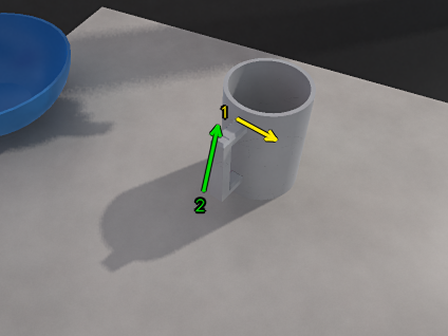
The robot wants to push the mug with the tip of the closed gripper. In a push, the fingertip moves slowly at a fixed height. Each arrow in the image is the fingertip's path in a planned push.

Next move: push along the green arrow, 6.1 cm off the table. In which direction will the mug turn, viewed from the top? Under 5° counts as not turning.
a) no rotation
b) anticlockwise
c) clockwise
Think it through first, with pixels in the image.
The push goes from (203, 190) to (217, 126).
In the image, it goes mostly up.
The center of mass is at (258, 140). Projected to the push's height, it's at (260, 123).
The push's line passes left of the center of mass.
Pushing up, left of the center of mass, turns it clockwise.
Answer: c
